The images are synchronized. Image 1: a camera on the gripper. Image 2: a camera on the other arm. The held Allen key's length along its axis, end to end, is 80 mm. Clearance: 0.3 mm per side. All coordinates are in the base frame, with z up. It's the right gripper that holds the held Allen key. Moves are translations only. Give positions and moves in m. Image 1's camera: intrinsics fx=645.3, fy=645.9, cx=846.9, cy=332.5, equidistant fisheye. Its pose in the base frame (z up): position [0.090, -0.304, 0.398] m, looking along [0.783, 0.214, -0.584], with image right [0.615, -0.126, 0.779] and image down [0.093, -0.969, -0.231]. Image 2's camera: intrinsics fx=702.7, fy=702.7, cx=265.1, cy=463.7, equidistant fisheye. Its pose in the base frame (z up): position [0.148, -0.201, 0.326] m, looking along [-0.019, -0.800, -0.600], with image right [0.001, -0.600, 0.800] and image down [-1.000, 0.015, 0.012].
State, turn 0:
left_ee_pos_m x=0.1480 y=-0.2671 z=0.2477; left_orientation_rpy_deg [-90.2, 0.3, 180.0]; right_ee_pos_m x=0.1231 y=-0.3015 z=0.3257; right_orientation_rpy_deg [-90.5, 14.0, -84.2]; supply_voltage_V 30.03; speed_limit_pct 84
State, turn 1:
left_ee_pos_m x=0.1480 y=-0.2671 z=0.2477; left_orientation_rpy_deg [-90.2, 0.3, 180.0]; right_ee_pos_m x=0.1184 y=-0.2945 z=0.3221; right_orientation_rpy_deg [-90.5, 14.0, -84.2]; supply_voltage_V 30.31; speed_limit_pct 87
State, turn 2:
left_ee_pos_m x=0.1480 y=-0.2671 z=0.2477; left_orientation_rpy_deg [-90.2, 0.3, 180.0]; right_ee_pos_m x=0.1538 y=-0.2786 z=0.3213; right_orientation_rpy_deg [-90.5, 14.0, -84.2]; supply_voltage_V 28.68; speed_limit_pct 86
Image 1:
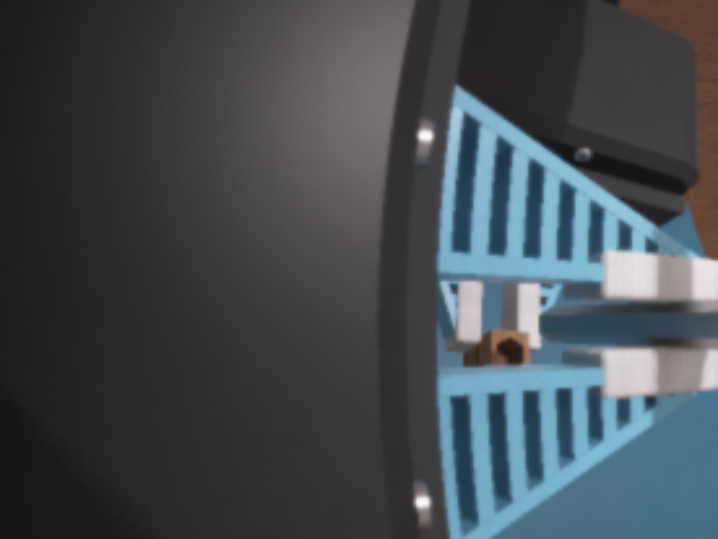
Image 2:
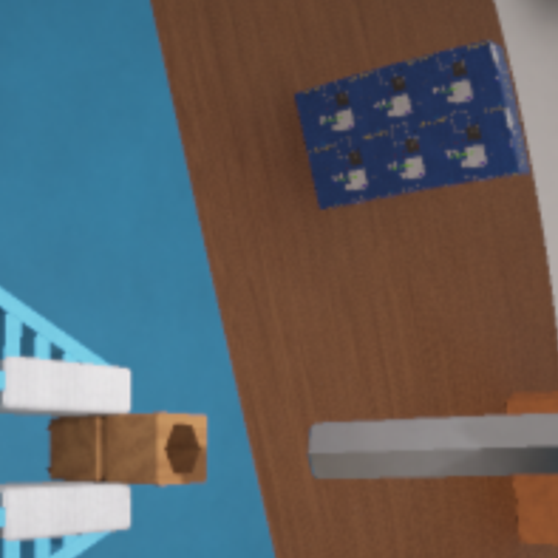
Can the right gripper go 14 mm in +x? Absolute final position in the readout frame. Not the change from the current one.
x=0.1678 y=-0.2786 z=0.3213
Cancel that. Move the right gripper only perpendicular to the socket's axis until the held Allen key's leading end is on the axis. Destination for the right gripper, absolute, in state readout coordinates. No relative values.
x=0.1539 y=-0.2815 z=0.3211
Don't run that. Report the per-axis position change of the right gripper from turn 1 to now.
x=0.0354 y=0.0159 z=-0.0008
